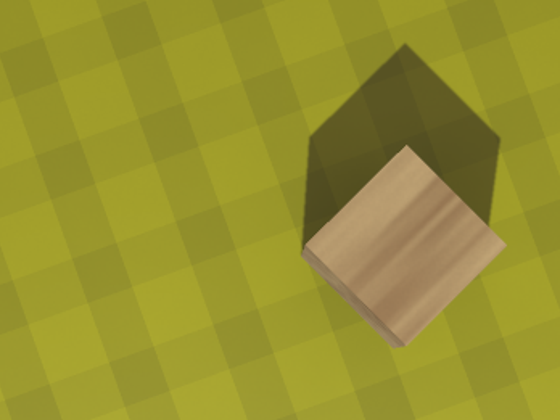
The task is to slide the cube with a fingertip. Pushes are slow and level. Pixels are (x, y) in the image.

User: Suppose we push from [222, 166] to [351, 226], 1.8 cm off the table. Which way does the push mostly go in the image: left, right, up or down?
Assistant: right

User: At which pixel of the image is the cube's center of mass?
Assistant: [399, 251]

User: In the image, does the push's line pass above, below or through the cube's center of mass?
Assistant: Through it

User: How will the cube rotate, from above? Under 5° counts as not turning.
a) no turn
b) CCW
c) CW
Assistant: a
